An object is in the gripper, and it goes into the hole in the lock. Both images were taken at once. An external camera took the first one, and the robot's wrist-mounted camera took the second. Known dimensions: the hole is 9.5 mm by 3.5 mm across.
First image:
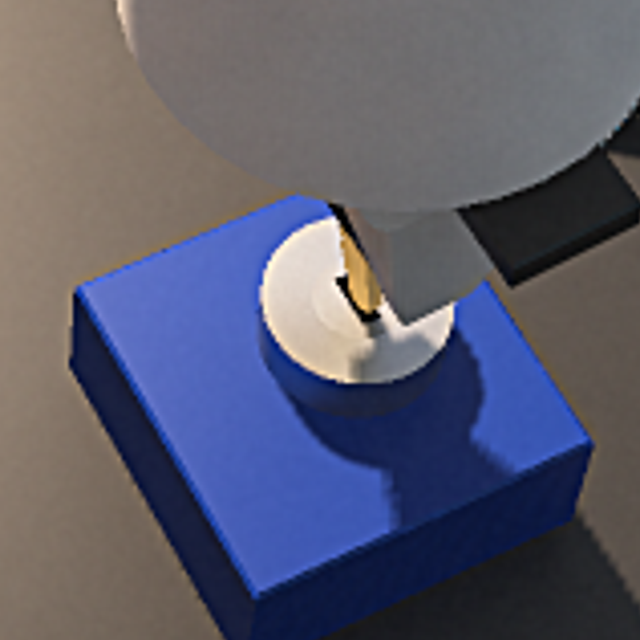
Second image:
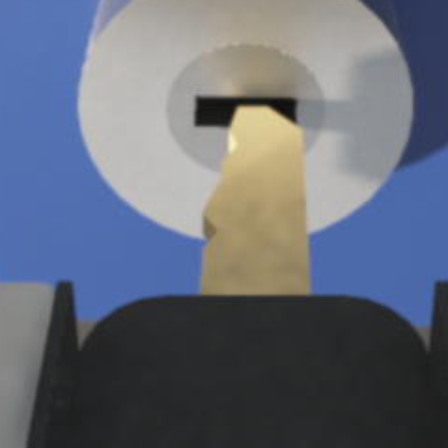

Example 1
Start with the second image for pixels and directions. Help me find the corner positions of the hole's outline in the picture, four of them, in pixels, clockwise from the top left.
(194, 95), (297, 97), (296, 128), (194, 126)
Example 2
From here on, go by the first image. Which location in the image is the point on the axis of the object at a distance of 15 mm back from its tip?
(360, 252)
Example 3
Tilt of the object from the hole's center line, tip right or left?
Right
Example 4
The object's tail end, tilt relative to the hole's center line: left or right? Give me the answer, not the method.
Left
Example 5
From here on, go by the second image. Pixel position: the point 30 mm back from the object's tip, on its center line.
(253, 404)
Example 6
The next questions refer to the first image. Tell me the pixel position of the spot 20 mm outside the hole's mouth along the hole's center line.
(370, 231)
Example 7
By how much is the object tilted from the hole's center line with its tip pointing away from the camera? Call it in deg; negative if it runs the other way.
5
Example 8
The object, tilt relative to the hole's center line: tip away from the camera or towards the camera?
Away
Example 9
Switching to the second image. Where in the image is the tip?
(252, 118)
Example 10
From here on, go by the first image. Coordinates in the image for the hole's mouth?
(358, 298)
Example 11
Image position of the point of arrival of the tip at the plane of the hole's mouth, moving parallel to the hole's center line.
(361, 301)
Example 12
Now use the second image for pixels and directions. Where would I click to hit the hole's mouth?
(245, 112)
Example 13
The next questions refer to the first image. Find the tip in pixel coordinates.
(362, 296)
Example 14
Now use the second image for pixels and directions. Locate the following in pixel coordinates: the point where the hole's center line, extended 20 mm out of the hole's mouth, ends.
(244, 257)
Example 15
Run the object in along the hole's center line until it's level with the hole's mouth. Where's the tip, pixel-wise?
(252, 110)
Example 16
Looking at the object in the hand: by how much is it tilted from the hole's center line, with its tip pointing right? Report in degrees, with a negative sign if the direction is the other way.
0
